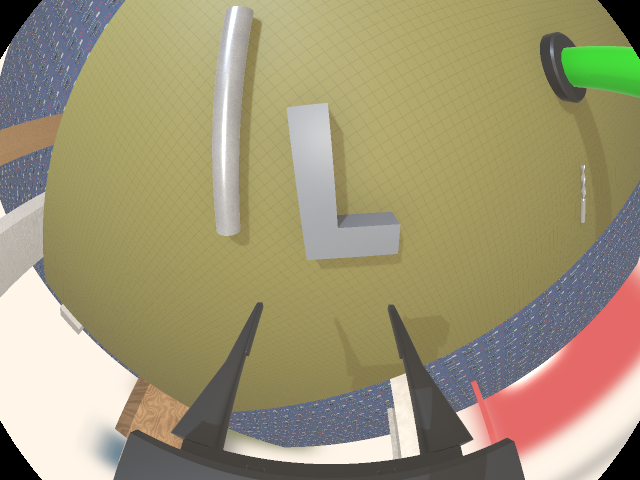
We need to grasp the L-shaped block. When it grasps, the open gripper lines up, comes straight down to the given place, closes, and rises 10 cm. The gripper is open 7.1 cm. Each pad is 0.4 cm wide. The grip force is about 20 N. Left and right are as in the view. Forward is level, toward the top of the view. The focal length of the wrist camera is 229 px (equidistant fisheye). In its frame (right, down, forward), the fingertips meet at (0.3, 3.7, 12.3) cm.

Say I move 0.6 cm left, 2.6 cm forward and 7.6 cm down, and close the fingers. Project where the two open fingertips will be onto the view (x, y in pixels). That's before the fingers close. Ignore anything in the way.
(275, 211) and (364, 212)

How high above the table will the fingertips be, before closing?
3.2 cm

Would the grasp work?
No

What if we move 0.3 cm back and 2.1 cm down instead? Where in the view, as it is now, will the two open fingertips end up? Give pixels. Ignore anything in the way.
(270, 285) and (380, 286)

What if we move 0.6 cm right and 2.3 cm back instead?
(278, 329) and (390, 330)

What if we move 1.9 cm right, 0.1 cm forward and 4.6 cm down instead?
(303, 260) and (400, 261)

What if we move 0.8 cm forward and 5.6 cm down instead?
(279, 243) and (374, 244)
